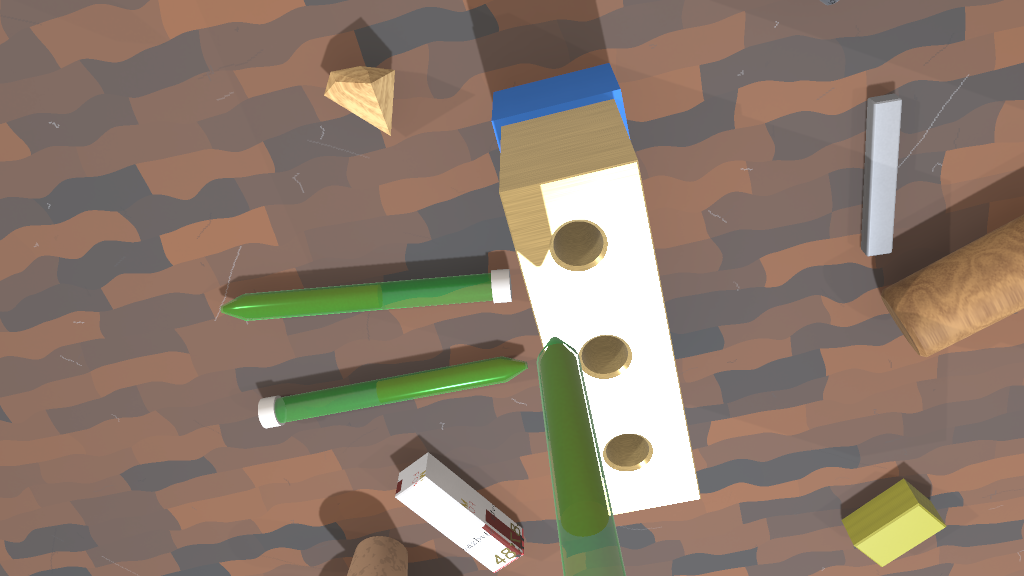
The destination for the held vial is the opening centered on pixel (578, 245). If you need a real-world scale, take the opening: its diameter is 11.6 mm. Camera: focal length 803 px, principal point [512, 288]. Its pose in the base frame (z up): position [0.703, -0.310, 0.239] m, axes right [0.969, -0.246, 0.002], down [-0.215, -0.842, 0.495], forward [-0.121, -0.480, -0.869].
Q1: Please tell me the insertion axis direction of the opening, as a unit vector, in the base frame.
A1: [0.00, 0.00, -1.00]
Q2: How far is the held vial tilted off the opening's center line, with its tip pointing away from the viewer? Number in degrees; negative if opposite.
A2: 1
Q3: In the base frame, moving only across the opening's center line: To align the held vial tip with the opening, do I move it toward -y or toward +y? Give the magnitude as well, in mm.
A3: +y, 13.6 mm
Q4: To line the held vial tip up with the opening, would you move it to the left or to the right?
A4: Right
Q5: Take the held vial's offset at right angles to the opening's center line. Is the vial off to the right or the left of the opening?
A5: It's off to the left.
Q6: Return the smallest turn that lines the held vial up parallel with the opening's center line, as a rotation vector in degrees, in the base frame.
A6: [1, -3, 0]
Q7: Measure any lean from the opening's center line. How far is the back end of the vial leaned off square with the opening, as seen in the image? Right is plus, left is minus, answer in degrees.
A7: 3°
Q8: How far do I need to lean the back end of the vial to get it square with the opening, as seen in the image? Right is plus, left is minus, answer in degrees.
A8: -3°
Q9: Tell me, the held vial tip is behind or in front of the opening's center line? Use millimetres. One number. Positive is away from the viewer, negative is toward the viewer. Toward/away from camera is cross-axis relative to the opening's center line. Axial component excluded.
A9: 14.6
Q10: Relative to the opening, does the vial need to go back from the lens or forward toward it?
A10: Forward toward the lens, 14.6 mm.
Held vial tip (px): [554, 341]
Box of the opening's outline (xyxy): [553, 223, 603, 267]
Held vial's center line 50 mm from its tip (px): [581, 500]
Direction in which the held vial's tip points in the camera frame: [-0.04, -0.47, 0.88]
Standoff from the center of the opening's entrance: 16.1 mm
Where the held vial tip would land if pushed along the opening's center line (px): [551, 304]
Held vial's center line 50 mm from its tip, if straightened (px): [569, 505]
